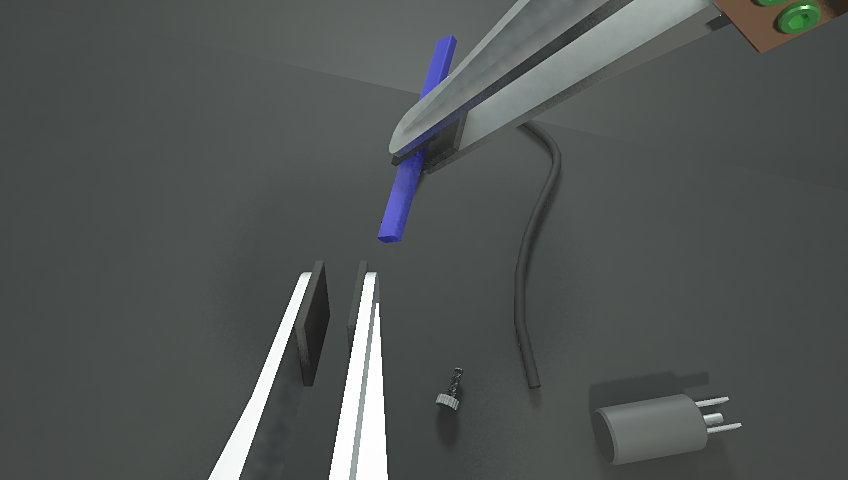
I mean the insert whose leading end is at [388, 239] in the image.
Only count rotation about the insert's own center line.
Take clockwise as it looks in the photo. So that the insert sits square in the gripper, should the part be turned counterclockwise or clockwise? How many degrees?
18° counterclockwise

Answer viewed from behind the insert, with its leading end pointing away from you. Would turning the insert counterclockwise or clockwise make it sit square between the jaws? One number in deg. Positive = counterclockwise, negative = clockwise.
-18
